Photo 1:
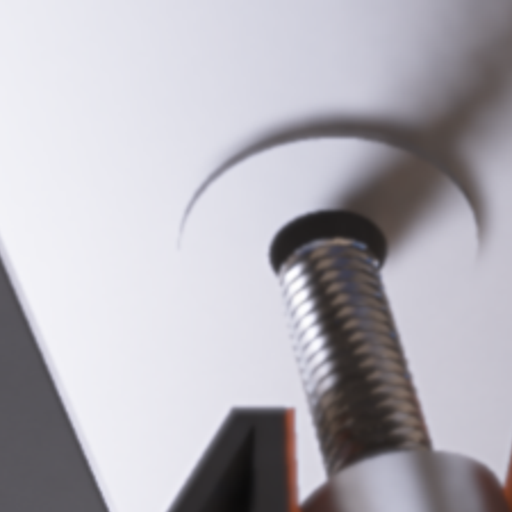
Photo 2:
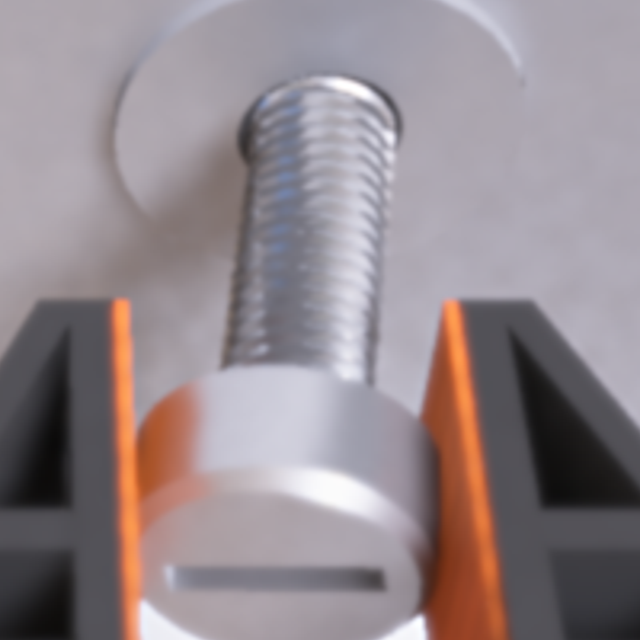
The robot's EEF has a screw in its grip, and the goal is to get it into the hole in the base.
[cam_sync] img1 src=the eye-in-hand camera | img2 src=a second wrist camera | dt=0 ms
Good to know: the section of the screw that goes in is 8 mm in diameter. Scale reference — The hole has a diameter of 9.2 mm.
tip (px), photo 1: [326, 272]
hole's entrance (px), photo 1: [327, 253]
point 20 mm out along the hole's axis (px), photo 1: [340, 455]
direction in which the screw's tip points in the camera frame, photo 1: [-0.16, -0.78, 0.61]
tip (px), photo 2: [323, 125]
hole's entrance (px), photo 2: [319, 134]
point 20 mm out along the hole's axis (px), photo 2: [351, 416]
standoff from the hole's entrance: 0.0007 m
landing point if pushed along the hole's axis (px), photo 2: [322, 116]
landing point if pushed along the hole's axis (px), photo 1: [326, 266]
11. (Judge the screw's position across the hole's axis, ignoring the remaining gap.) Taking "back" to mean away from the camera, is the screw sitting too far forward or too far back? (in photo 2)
too far forward
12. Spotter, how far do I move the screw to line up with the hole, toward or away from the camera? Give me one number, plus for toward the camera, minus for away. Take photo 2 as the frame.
-1.3 mm
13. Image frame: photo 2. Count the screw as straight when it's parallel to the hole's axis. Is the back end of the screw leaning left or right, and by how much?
Left, 9°
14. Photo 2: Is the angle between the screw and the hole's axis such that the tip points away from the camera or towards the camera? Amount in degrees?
away, 2°
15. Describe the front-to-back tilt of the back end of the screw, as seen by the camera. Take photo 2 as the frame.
Leaning toward the camera
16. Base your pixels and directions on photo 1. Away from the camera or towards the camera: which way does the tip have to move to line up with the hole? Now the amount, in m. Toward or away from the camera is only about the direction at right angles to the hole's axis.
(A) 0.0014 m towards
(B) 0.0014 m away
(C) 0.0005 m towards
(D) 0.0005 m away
A
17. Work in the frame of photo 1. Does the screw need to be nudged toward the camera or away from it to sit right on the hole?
Toward it
